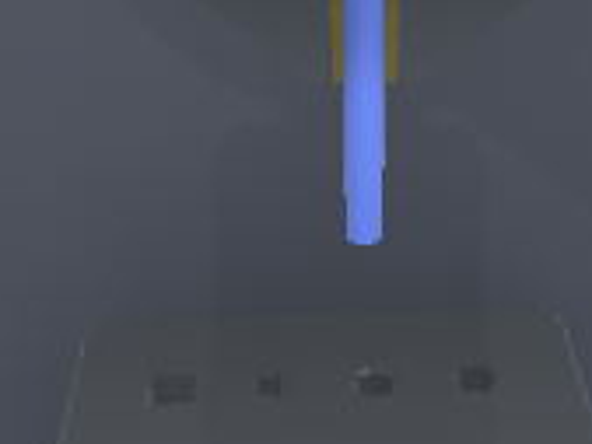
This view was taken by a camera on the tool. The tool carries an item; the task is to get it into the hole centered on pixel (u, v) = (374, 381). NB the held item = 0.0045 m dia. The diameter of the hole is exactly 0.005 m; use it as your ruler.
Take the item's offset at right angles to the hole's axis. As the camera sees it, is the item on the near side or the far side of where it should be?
the far side
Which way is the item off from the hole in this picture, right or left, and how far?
Left, 1 mm
